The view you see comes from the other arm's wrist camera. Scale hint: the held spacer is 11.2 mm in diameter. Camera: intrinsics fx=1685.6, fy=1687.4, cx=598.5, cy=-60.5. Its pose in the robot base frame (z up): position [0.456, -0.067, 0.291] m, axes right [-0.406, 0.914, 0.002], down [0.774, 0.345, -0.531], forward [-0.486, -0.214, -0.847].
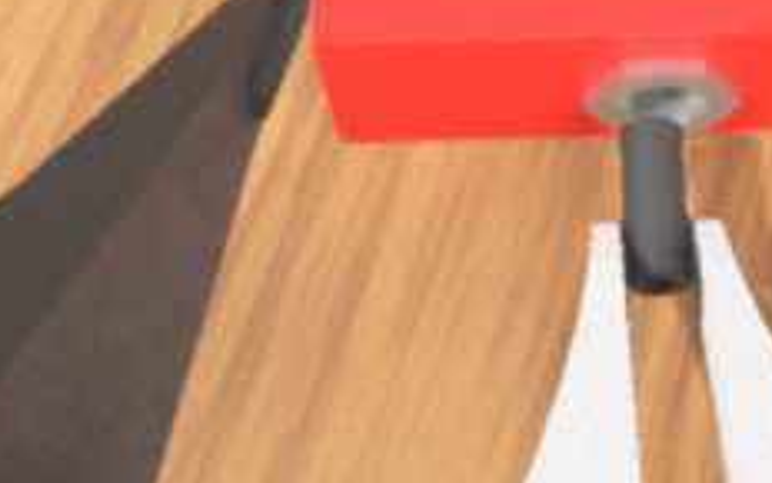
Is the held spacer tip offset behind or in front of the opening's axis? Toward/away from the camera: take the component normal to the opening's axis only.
in front
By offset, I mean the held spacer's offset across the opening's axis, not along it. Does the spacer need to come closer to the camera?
No.
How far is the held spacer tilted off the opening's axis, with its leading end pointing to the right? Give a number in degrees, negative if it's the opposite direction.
0
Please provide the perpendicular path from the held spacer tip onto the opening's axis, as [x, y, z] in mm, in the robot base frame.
[-1.2, 2.4, -3.7]
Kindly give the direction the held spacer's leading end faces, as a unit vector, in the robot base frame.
[-0.90, -0.44, 0.00]
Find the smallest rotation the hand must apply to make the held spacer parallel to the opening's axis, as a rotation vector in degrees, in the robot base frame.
[0, 0, 0]
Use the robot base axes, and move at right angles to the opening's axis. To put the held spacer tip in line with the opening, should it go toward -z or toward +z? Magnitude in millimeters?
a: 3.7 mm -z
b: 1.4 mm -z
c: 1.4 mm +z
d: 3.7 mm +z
a
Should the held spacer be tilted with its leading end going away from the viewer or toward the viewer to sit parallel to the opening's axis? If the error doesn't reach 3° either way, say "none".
none
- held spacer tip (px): (650, 131)
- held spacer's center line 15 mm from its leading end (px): (655, 210)
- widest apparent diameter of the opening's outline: 78 px
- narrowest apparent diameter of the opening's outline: 35 px
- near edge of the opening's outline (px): (662, 89)
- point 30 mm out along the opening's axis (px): (672, 265)
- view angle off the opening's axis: 64°
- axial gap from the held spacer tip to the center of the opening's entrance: 6.5 mm
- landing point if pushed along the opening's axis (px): (648, 97)
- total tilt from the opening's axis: 0°
